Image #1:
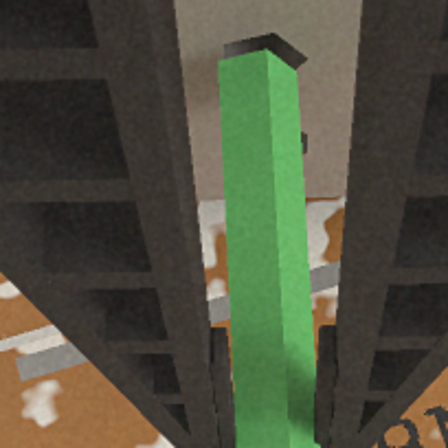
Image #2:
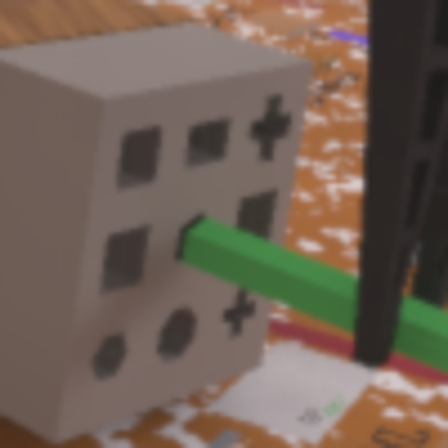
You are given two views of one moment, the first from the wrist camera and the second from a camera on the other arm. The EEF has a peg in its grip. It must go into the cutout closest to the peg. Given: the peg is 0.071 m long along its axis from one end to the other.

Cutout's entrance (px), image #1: x=261, y=60
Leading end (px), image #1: x=253, y=74
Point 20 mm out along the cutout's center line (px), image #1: x=262, y=200
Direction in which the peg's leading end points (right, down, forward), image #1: [-0.05, -0.97, 0.24]
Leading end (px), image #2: x=198, y=243
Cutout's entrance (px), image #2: x=192, y=240
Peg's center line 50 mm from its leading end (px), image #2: x=407, y=328
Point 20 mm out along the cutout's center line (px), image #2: x=270, y=273
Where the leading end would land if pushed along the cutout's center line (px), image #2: x=189, y=240
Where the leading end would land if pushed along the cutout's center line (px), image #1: x=253, y=59
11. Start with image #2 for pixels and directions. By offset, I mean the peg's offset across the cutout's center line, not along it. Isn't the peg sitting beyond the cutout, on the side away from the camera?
No
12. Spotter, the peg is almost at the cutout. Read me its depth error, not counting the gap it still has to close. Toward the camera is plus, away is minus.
+1 mm
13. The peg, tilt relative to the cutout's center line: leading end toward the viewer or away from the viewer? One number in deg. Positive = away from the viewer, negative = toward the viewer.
-2
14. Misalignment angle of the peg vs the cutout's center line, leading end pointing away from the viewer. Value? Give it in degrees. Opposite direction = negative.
-2
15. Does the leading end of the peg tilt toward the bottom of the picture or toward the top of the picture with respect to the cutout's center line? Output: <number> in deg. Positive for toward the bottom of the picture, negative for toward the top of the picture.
1
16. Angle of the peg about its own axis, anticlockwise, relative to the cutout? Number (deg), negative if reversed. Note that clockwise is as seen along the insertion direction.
-1
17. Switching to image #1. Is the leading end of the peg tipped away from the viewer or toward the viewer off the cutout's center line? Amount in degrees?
0°
